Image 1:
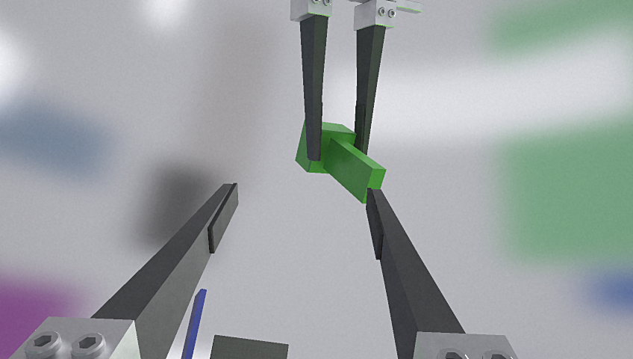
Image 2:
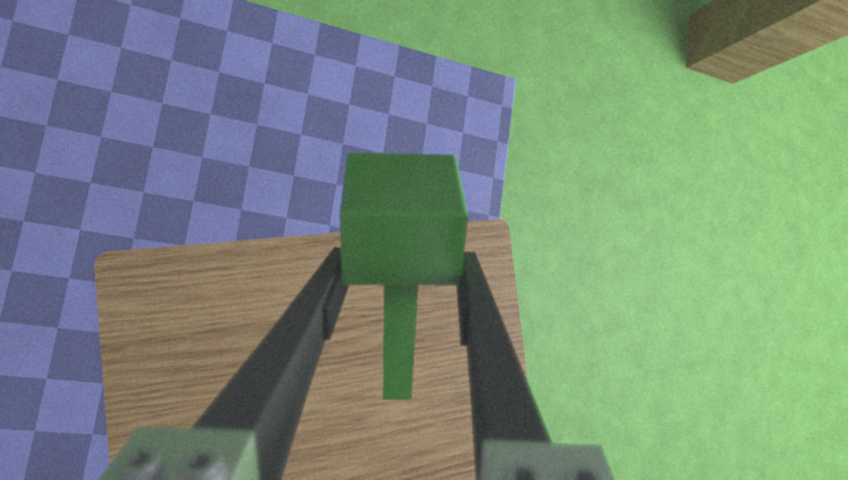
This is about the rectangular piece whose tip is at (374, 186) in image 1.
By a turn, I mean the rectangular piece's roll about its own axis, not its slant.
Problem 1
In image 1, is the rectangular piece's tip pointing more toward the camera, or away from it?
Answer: Toward

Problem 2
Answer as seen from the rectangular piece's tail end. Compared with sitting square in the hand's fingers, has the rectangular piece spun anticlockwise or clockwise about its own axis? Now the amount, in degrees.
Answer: 5° anticlockwise
